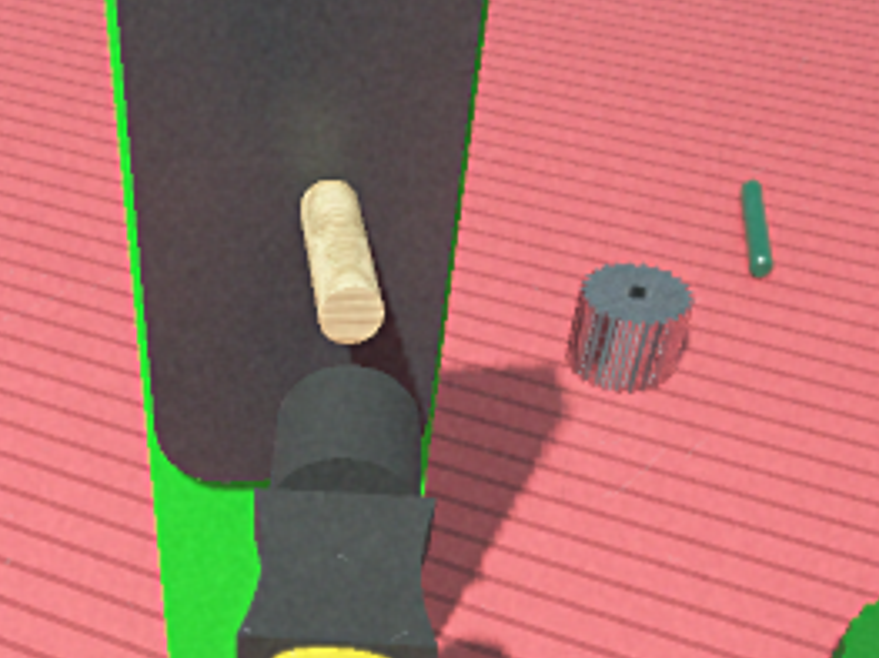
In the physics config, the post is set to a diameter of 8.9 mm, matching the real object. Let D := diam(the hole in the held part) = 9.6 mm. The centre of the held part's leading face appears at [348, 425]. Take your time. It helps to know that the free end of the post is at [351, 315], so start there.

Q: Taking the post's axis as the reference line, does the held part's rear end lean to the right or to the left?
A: Left

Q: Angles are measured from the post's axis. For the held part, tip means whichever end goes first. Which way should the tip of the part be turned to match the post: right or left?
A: Left

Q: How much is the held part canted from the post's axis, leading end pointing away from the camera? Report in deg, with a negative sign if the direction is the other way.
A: 2

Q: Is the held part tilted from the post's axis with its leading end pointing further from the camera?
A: Yes
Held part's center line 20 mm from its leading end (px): [342, 534]
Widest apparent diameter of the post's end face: 66 px
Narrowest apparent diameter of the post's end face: 56 px
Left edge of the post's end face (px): [319, 323]
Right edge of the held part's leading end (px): [419, 415]
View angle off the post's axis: 34°
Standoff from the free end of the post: 23.1 mm
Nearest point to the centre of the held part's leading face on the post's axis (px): [373, 421]
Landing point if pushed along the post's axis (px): [328, 318]
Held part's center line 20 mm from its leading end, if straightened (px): [368, 534]
